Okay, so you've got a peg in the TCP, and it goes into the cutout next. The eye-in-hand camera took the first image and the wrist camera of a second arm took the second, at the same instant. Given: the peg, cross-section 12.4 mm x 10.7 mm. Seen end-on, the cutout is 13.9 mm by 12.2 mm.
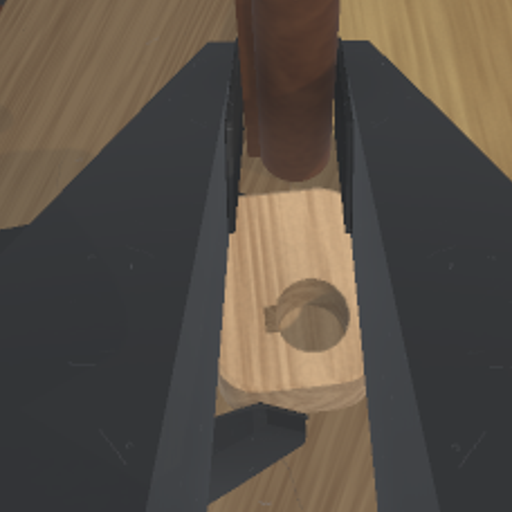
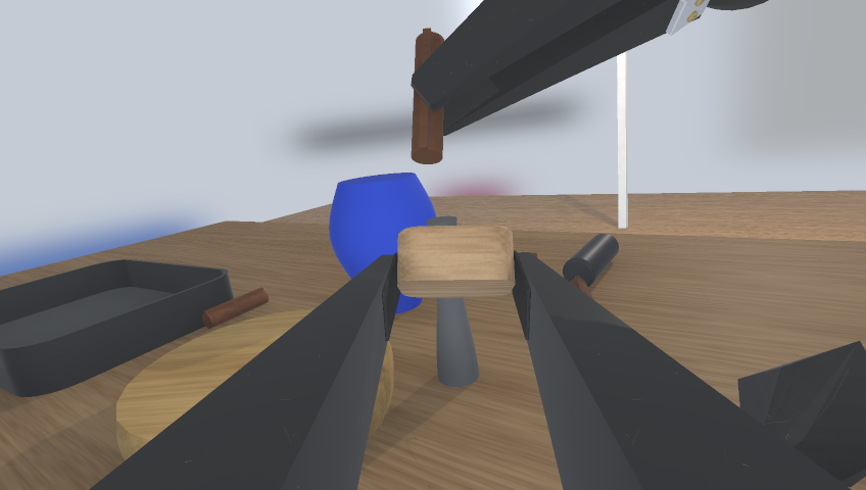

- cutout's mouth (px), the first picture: [311, 313]
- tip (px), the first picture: [295, 149]
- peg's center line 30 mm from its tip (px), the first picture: [295, 39]
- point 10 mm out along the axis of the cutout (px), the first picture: [313, 291]
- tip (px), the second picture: [426, 157]
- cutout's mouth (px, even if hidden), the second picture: [473, 241]
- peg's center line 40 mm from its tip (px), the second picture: [429, 57]
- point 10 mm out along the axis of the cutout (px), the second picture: [472, 212]
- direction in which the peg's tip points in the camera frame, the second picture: [-0.02, 0.96, -0.28]
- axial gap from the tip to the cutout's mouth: 30 mm
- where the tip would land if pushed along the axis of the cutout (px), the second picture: [426, 241]
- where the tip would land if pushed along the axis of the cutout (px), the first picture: [294, 230]
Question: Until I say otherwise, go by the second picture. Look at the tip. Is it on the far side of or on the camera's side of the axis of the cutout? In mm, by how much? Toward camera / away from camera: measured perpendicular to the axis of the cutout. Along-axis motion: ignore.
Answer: camera's side, 1 mm
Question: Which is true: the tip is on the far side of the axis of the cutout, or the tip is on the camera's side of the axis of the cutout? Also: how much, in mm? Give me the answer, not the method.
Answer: camera's side, 1 mm
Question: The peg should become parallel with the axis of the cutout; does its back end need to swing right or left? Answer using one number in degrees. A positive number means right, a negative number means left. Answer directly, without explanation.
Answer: -1
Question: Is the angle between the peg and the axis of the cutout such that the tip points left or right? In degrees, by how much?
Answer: left, 1°
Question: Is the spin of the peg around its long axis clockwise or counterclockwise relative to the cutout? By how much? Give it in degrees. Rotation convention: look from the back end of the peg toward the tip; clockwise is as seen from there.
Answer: clockwise, 6°
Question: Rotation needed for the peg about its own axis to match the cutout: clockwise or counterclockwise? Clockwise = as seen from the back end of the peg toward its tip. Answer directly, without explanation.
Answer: counterclockwise
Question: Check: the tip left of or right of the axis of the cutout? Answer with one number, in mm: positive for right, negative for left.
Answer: -15
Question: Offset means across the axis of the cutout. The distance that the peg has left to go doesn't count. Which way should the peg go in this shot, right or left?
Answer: It should go right.
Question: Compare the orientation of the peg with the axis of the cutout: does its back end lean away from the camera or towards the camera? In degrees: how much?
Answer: 0°
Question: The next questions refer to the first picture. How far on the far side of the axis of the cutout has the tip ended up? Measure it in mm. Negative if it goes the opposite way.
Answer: 14
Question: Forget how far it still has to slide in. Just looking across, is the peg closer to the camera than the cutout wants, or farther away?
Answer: farther away
